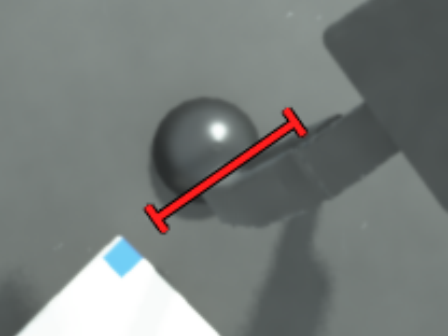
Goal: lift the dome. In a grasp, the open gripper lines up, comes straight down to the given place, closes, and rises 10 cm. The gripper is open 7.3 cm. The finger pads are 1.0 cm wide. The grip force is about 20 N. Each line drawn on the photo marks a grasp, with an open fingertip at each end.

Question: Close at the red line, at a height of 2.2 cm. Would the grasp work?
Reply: No.
